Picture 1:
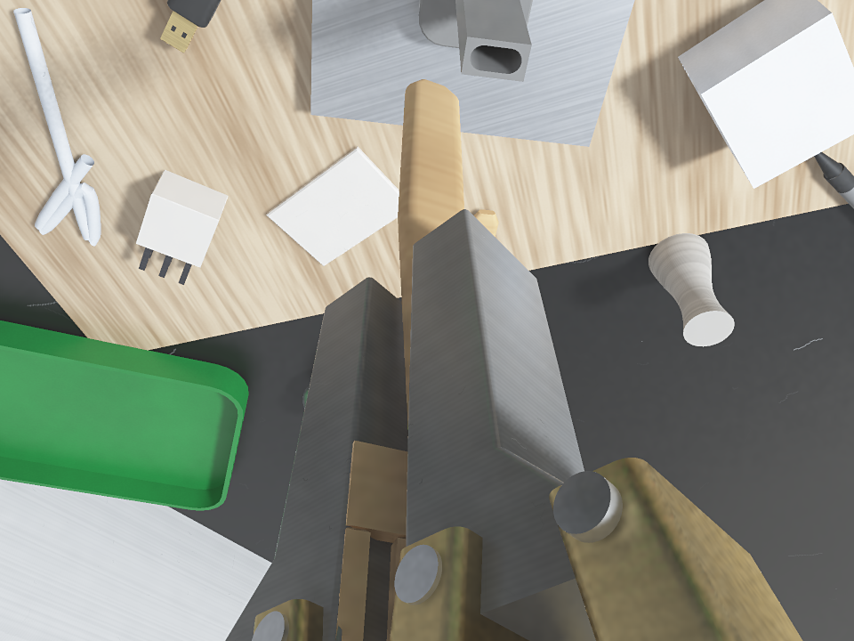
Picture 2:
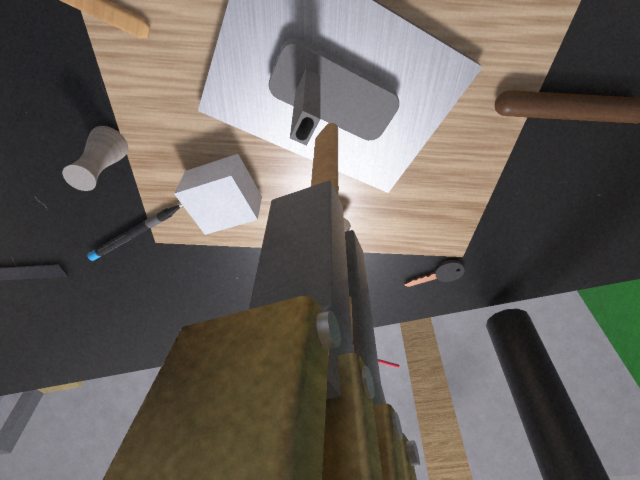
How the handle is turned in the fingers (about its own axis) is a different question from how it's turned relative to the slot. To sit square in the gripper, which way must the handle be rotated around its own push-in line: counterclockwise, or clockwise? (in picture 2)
It must be rotated clockwise, by 28 degrees.
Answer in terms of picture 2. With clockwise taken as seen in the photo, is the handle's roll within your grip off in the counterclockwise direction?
Yes
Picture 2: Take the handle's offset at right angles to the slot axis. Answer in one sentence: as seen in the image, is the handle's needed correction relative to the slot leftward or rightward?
Its needed correction is leftward.
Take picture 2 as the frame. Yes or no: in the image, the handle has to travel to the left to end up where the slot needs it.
Yes
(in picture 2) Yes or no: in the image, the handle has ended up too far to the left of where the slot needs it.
No
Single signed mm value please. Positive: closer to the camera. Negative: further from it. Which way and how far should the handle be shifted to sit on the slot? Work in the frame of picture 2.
-12.8
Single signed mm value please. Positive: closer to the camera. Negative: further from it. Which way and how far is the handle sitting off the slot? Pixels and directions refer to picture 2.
12.8
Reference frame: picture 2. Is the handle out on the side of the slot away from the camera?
No
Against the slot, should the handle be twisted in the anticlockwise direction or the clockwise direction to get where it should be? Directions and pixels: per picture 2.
anticlockwise
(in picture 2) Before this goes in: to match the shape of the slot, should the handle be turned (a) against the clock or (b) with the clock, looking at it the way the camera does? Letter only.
a
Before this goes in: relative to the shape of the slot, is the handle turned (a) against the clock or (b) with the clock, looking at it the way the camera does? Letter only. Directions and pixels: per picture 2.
b
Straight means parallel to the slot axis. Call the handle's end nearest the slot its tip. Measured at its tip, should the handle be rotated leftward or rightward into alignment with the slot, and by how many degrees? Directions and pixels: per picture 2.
Leftward, 2°
